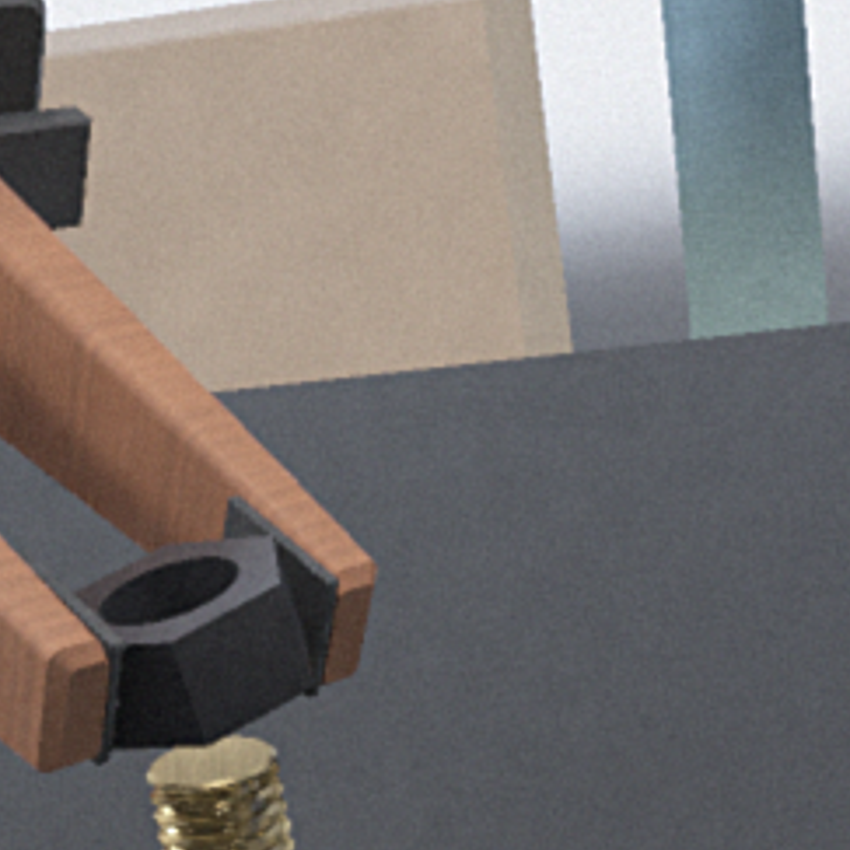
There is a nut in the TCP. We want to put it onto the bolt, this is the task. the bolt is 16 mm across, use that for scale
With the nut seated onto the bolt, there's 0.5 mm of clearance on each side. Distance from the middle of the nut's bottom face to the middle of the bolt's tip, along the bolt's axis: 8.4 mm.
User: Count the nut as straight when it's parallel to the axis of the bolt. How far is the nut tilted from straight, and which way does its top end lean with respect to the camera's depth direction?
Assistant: 5 degrees, top end toward the camera
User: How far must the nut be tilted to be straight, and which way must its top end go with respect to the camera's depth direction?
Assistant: 5 degrees, top end away from the camera
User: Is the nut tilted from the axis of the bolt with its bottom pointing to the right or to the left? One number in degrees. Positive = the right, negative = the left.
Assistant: +8
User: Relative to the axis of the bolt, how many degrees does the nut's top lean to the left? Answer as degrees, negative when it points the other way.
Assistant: +8
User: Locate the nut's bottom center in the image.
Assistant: [205, 693]
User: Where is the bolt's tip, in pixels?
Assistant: [211, 760]
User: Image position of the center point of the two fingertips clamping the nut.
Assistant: [222, 673]
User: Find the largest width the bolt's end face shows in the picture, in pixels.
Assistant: 122 px
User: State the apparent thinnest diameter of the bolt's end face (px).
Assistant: 43 px
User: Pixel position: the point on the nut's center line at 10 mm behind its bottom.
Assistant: [178, 618]
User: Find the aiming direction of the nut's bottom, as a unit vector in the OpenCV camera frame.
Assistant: [0.27, 0.84, 0.47]
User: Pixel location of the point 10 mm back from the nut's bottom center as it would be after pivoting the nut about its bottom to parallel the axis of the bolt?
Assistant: [190, 612]
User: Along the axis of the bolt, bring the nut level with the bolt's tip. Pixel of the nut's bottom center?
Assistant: [217, 759]
